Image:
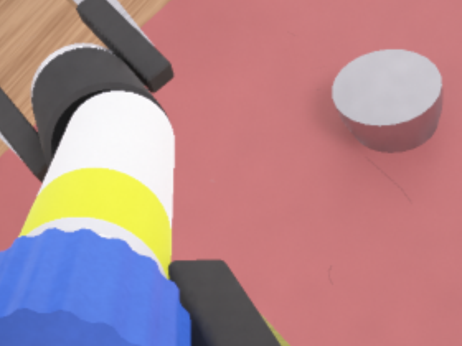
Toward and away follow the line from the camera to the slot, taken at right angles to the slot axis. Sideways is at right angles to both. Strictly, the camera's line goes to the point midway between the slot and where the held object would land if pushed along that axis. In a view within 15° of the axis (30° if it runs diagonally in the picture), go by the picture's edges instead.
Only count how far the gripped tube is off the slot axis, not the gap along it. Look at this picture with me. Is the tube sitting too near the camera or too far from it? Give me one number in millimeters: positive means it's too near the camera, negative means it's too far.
+4.9 mm
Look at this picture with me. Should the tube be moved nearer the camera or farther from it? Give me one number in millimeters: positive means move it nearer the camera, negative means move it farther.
-4.9 mm
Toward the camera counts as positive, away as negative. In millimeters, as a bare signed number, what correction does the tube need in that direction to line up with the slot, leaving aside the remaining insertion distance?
-4.9
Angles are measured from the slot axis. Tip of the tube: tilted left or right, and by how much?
Right by 14.1°
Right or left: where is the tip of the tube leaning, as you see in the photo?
right
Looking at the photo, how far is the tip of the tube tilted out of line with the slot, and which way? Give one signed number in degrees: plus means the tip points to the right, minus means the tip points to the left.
14.1°
